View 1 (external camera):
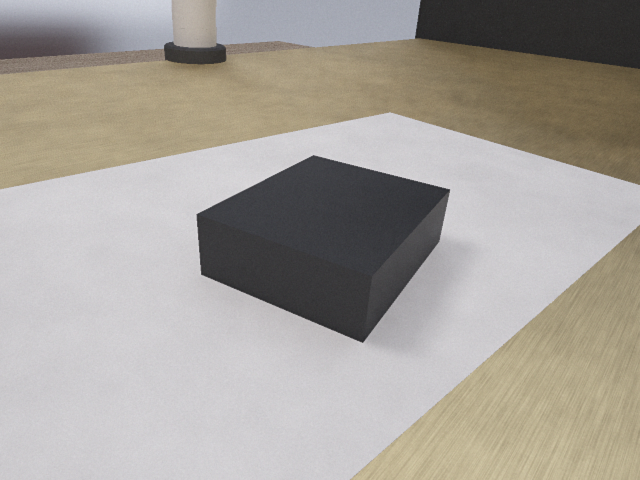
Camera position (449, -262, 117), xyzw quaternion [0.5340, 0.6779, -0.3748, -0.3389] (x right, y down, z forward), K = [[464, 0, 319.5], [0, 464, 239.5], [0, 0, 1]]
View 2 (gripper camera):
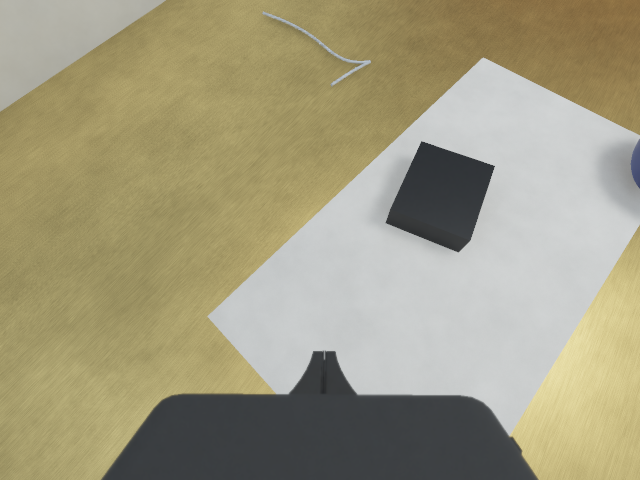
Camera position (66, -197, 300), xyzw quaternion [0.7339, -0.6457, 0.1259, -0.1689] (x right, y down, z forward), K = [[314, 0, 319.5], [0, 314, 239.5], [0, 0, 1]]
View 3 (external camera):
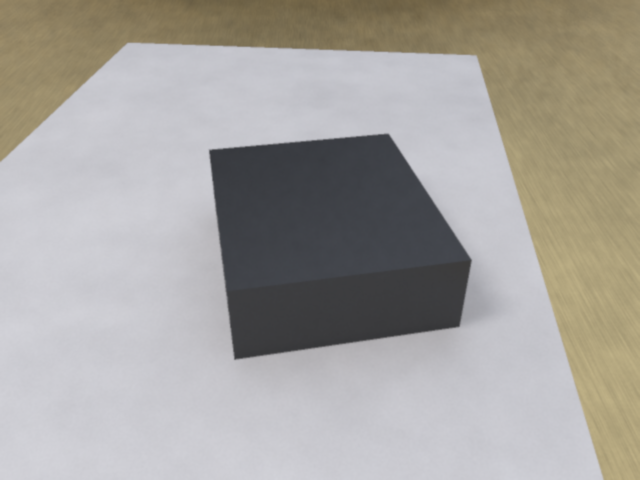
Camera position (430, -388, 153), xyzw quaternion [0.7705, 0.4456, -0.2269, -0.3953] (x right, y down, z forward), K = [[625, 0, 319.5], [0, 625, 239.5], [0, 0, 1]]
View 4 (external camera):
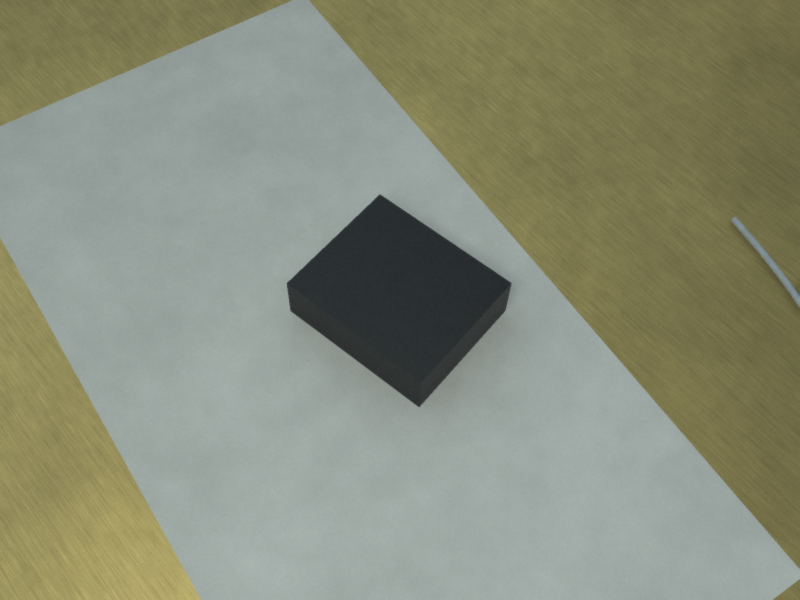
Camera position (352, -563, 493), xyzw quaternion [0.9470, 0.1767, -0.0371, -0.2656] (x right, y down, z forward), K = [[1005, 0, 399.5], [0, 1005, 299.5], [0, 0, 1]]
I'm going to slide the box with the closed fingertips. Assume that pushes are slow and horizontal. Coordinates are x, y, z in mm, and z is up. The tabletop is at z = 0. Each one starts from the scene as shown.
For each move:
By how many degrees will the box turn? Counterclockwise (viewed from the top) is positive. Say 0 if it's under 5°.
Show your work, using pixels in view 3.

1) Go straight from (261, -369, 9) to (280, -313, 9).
Center of mass: (322, 230)
Path: (118, 317) to (291, 294)
Looking along the push, its line passes 28 mm right of the center of mass.
Pushing on the right turns it counterclockwise.
Answer: 14

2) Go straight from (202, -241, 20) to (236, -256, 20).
Center of mass: (322, 230)
Path: (347, 134) to (359, 172)
Looking along the push, its line passes 20 mm left of the center of mass.
Pushing on the left turns it clockwise.
Answer: -6

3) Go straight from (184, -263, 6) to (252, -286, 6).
Center of mass: (322, 230)
Path: (290, 155) to (319, 238)
The line of the push goes through the center of mass.
That leaves almost no lever to turn it.
Answer: 0

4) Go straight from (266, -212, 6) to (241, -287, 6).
Center of mass: (322, 230)
Path: (480, 206) to (302, 226)
Looking along the push, its line passes 17 mm right of the center of mass.
Pushing on the right turns it counterclockwise.
Answer: 46

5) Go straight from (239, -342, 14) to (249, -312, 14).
Center of mass: (322, 230)
Path: (173, 247) to (255, 238)
Looking along the push, its line passes 2 mm left of the center of mass.
That leaves almost no lever to turn it.
Answer: 0
